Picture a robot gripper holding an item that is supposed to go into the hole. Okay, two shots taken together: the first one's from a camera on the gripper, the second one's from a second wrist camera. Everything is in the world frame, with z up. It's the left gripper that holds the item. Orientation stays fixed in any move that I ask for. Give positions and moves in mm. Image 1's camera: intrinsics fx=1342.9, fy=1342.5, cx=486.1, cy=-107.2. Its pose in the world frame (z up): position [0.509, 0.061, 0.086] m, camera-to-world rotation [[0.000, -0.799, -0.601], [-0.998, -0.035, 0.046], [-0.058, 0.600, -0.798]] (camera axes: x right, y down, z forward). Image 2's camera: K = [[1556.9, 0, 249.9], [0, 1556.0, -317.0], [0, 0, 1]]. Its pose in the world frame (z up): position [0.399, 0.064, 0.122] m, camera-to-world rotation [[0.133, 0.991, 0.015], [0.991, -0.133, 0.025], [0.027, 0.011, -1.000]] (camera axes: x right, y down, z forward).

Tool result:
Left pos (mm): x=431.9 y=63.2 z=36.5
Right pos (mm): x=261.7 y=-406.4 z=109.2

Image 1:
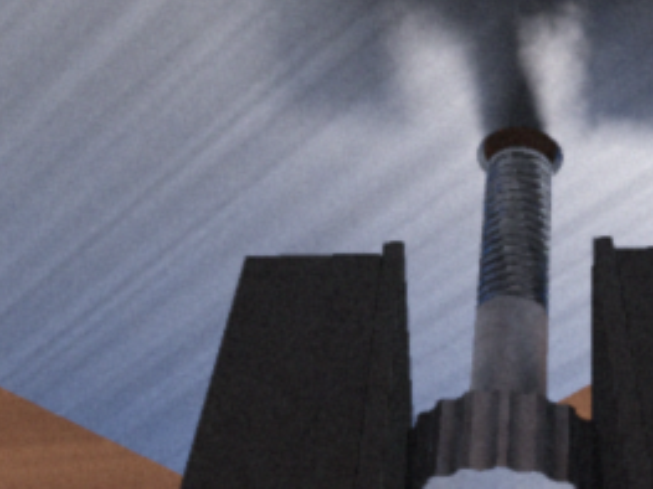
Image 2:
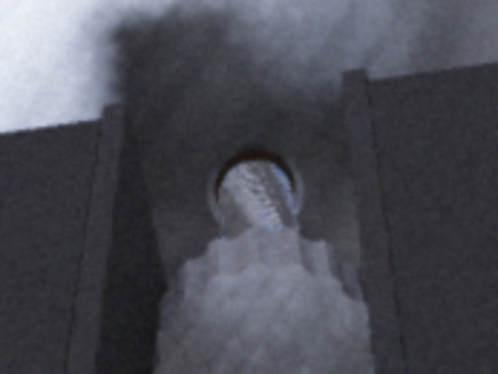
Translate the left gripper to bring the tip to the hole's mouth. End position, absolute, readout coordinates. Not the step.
x=432.0 y=63.2 z=35.5
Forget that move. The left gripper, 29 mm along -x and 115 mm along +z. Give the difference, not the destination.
x=-29.0 y=0.0 z=115.0
